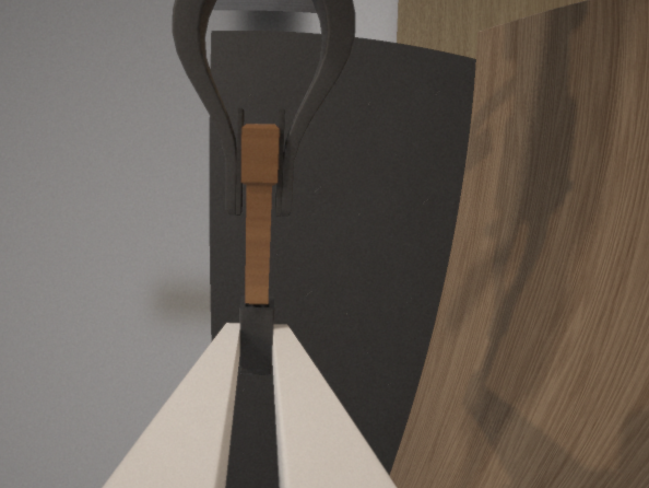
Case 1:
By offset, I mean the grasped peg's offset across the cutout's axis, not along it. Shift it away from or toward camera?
Away

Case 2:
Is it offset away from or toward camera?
Toward

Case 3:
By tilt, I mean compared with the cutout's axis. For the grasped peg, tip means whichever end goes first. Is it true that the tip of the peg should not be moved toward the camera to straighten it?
No
